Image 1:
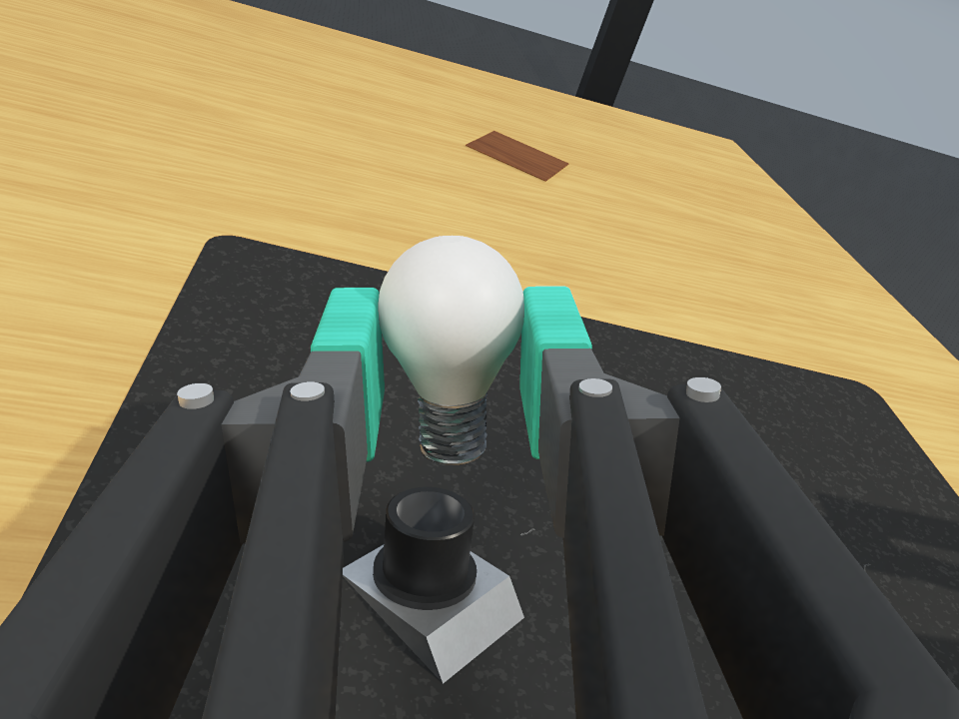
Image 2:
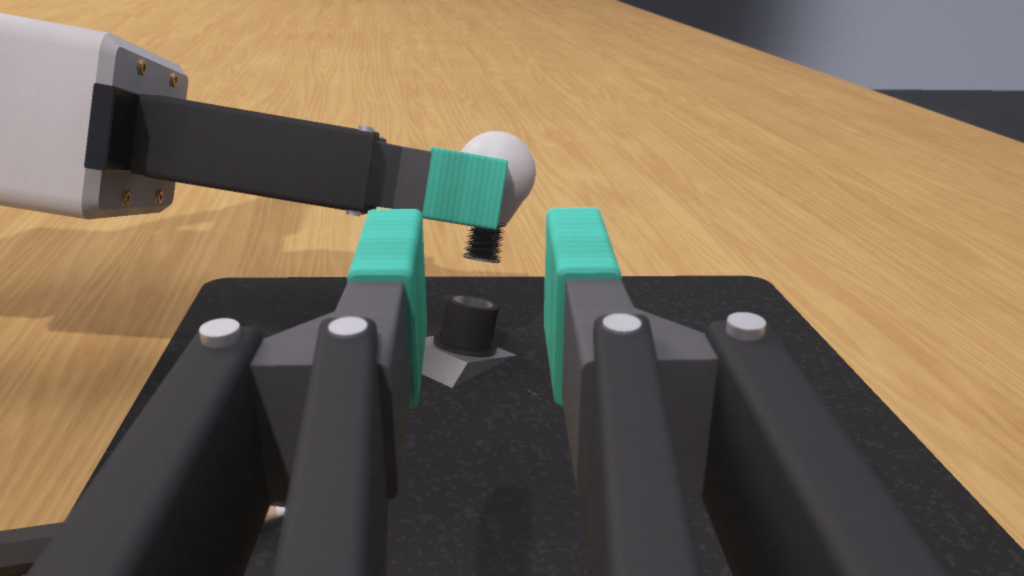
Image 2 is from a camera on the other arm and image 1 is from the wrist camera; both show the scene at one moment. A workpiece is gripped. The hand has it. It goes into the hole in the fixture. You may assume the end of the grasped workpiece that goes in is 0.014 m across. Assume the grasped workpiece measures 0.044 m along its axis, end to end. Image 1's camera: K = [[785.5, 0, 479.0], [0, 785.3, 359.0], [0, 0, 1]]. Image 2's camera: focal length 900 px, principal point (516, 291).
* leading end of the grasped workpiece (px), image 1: (453, 448)
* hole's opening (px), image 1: (430, 510)
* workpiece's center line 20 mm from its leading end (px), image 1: (452, 360)
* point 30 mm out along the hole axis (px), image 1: (442, 385)
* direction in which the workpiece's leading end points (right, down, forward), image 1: [-0.01, 0.90, 0.44]
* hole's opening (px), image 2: (473, 301)
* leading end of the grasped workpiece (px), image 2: (481, 259)
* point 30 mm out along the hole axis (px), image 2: (488, 219)
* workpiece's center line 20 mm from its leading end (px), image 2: (490, 202)
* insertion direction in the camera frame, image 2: [-0.19, 0.96, 0.19]
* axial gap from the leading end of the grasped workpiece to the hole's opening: 15.9 mm
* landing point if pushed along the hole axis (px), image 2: (473, 303)
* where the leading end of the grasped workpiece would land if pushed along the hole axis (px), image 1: (446, 512)
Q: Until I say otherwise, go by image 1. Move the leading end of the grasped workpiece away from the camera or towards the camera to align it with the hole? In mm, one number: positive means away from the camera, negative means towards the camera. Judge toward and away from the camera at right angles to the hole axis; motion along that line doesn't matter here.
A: -0.1
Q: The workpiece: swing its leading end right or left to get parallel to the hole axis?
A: left
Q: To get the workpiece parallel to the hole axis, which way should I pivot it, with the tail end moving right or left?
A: right
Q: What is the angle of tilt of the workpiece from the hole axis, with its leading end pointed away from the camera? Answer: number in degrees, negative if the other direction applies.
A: 1
